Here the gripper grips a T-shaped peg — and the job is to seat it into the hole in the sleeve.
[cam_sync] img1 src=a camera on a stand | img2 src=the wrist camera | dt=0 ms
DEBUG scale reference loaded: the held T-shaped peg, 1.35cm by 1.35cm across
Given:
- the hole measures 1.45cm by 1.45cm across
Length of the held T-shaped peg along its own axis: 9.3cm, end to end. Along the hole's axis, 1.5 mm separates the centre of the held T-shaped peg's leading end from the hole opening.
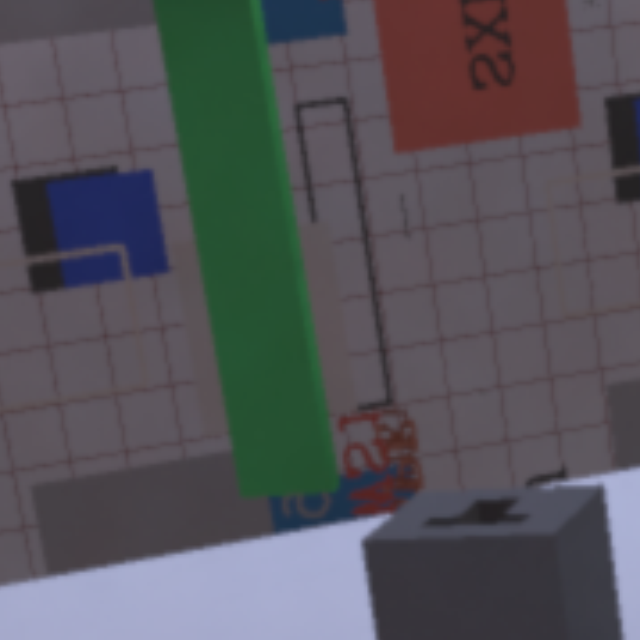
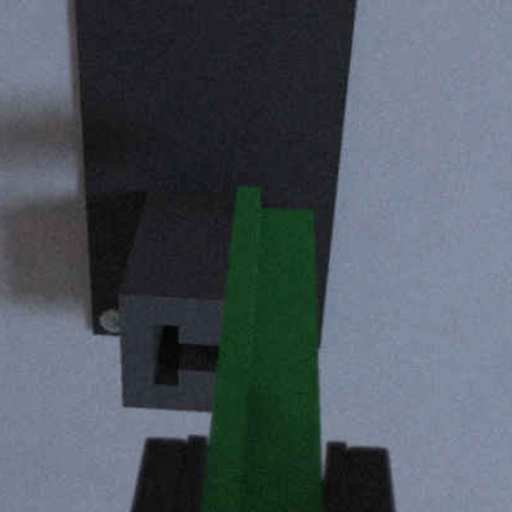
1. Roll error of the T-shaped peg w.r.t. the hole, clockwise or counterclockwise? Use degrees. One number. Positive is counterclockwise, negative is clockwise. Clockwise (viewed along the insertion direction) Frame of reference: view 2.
1
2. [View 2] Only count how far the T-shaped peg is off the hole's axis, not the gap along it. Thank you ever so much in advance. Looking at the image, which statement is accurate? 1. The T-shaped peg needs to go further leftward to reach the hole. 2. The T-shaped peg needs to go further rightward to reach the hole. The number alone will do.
1
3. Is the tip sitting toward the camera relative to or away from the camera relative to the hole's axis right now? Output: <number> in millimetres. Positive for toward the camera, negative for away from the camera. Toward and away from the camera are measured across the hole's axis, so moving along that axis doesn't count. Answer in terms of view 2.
32
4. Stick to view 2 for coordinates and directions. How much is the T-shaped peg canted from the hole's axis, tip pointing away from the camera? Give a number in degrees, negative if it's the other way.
1
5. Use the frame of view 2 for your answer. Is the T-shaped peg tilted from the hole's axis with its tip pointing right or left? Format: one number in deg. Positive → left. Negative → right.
0
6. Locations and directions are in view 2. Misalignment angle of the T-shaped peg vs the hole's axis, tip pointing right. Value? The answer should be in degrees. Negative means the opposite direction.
0
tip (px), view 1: [300, 484]
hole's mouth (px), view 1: [485, 511]
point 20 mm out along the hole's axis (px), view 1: [464, 365]
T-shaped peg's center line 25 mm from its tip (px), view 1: [270, 306]
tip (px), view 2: [274, 222]
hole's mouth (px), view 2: [189, 357]
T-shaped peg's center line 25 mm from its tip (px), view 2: [272, 294]
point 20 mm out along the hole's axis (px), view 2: [179, 420]
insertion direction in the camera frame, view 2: [0.03, -0.58, 0.82]
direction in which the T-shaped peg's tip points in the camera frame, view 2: [0.02, -0.57, 0.82]
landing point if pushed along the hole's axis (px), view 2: [274, 218]
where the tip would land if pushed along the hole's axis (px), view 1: [302, 494]
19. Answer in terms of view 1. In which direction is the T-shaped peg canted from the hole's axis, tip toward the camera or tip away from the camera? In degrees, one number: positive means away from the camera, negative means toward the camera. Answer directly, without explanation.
-1
